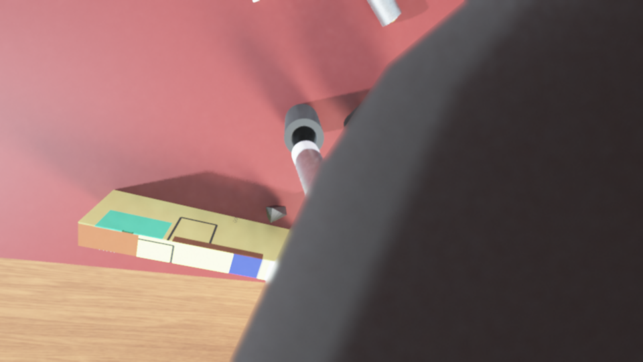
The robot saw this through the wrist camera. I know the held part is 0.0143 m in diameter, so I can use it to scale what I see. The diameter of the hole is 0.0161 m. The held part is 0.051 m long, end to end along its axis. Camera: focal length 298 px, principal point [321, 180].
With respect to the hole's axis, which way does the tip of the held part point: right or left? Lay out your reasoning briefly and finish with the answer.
Tip at [305, 153]
20 mm back along its center line: [312, 170]
If it were straight, that would be at [307, 168]
The difference has a component of 5.5 px right
At about 2.1 px/mm, that's 5.5 / 2.1 = 2.6 mm
Its rear end leans asin(2.6 / 20) = 7° that way, so its tip points left
Answer: left
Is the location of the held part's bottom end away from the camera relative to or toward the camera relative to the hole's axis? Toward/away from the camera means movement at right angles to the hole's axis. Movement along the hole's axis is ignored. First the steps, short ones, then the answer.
Tip at [305, 153], hole at [304, 138]
Gap along the axis ≈ 32.0 mm
Pushed straight in, it lands at [302, 134]
Its miss has a component of 4.0 px toward the camera
Scale that way ≈ 1.52 px/mm
Offset = 4.0 / 1.52 = 2.6 mm
Answer: toward
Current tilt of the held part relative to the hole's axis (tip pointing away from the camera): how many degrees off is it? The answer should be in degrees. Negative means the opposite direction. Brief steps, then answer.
If it were straight, the held part would be seen about 22° from end-on
It's seen about 27° from end-on
Its rear end leans 27 - 22 = 5° away from the camera, so its tip points toward the camera
Answer: -5
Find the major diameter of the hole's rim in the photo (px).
25 px
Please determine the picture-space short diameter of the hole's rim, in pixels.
24 px
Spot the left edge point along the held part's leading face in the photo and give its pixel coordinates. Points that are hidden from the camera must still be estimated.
[292, 155]
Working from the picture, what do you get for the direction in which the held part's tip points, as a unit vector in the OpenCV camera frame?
[-0.23, -0.49, 0.84]
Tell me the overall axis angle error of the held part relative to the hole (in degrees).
9 degrees
